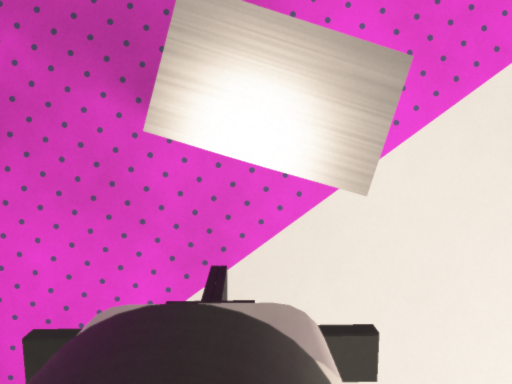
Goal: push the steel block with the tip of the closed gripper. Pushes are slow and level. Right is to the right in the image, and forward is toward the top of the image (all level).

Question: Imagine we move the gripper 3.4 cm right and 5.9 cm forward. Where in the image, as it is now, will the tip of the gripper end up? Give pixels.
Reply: (298, 147)

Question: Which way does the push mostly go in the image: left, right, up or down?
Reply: up

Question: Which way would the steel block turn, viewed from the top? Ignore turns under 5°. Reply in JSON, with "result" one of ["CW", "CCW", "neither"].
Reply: {"result": "CCW"}
